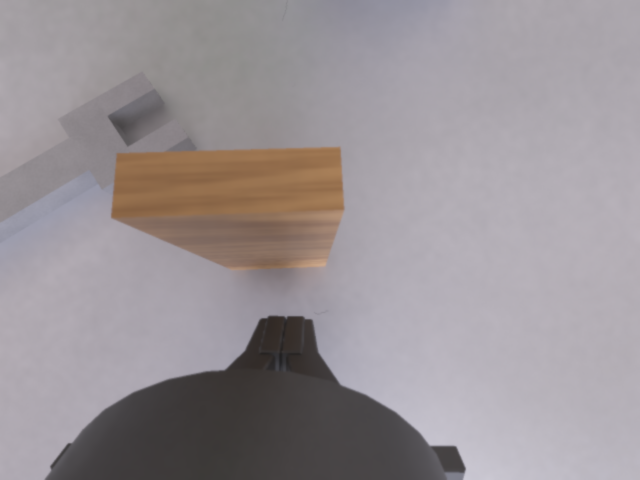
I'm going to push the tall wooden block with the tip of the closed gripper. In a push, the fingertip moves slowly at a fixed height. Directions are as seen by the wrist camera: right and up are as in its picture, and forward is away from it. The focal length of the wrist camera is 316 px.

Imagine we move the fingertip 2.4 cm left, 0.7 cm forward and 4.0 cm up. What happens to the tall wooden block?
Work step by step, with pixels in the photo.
The push goes from [286, 328] to [230, 228].
In the photo, it goes mostly up.
The center of mass is at [264, 233]. Projected to the push's height, it's at [275, 249].
The push's line passes left of the center of mass.
Pushing up, left of the center of mass, turns it clockwise.
Answer: It slides, and turns clockwise by about 40° (seen from above).

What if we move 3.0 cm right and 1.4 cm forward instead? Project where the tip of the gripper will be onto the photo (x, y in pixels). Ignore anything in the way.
[357, 319]

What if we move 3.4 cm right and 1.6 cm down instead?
[372, 367]

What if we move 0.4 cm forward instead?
[287, 324]
